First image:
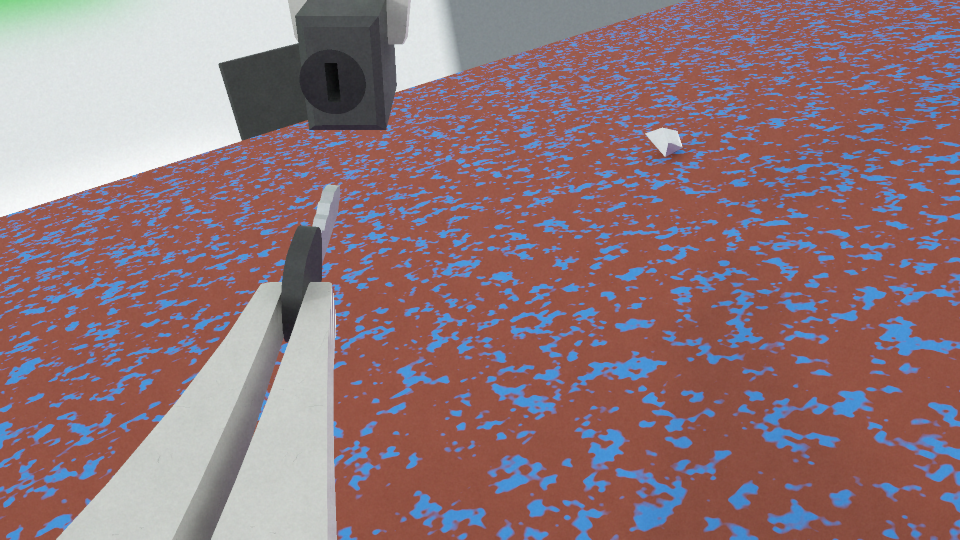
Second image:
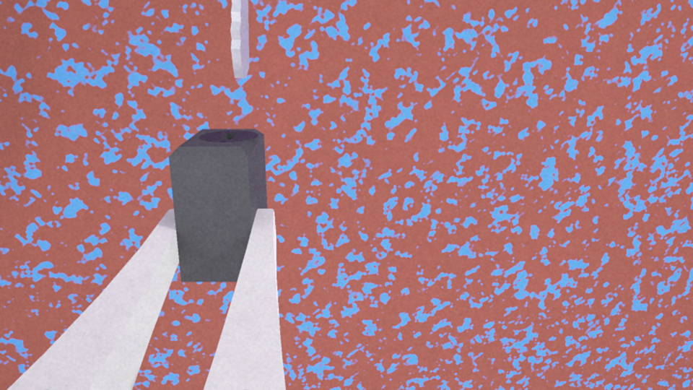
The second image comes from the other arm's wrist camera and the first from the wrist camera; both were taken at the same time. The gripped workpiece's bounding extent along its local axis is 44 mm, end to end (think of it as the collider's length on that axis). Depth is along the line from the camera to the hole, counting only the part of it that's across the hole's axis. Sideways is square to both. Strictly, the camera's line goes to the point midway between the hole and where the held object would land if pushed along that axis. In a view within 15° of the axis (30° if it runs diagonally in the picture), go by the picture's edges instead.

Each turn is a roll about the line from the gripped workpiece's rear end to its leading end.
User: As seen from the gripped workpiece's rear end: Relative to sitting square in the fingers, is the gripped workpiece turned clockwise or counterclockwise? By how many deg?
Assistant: 6.4° clockwise
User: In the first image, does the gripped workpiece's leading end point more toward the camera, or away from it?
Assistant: away
